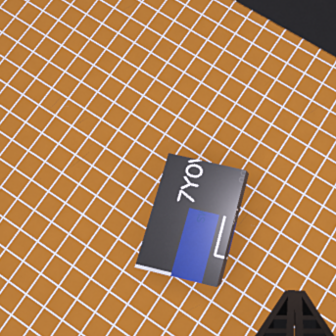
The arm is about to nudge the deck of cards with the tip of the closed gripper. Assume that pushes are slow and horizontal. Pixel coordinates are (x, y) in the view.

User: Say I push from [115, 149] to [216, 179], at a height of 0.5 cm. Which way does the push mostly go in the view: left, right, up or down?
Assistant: right

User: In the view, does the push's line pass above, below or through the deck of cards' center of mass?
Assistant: Above it

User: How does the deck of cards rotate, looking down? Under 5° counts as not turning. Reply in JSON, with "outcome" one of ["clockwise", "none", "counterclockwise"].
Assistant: {"outcome": "clockwise"}
